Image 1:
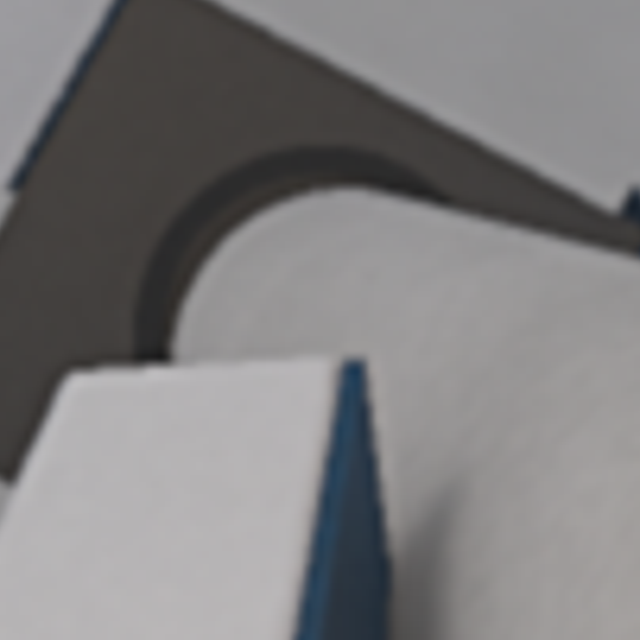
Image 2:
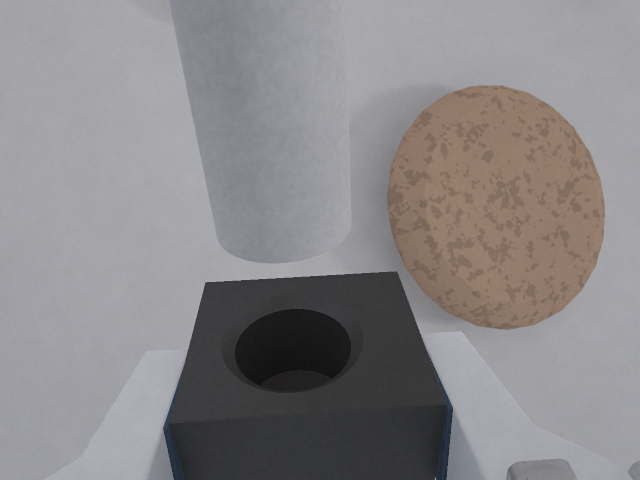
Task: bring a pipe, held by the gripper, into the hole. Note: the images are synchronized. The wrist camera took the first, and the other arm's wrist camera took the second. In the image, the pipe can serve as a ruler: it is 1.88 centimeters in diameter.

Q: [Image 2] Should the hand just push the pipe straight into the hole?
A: Yes. It's lined up and straight, so slide it straight in.
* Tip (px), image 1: (341, 357)
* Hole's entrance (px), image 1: (317, 327)
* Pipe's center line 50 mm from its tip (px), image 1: (485, 464)
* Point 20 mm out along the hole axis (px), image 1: (340, 356)
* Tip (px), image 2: (284, 224)
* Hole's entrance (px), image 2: (292, 336)
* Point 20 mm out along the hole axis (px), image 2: (284, 229)
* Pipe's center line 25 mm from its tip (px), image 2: (262, 32)
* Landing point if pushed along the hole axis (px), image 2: (292, 336)
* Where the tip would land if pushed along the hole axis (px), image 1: (317, 327)
